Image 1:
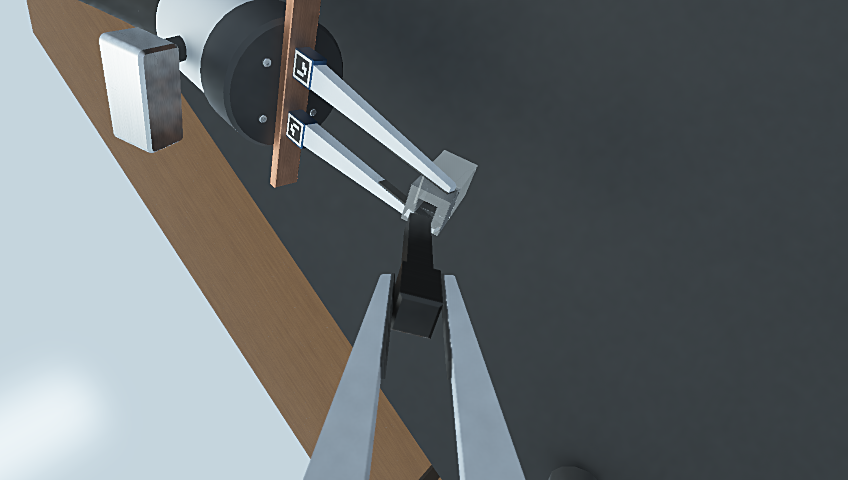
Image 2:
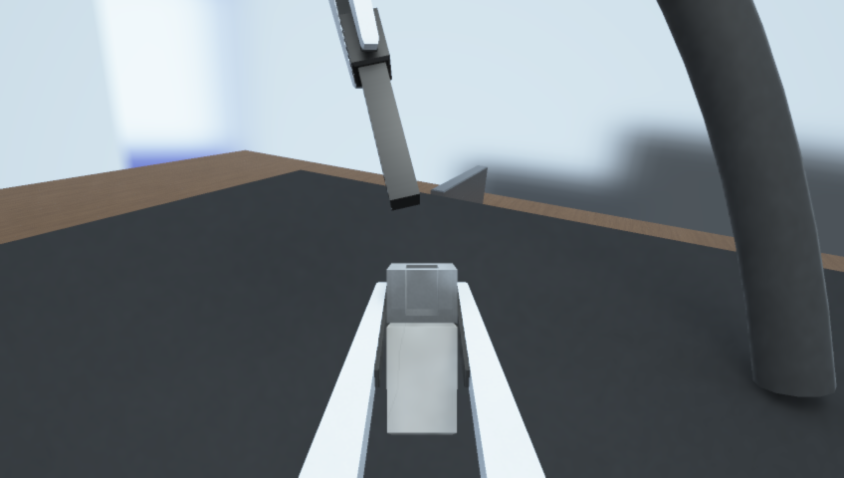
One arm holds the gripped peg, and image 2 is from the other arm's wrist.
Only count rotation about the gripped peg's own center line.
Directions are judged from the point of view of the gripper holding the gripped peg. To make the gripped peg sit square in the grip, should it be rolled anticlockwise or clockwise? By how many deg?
15° anticlockwise
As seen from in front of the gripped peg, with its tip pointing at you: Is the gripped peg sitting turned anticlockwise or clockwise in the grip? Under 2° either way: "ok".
Anticlockwise
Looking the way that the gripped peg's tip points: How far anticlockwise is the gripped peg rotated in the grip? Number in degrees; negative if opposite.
-15
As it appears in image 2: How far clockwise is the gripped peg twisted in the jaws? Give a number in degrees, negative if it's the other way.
-15
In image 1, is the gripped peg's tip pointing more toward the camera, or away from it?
Away
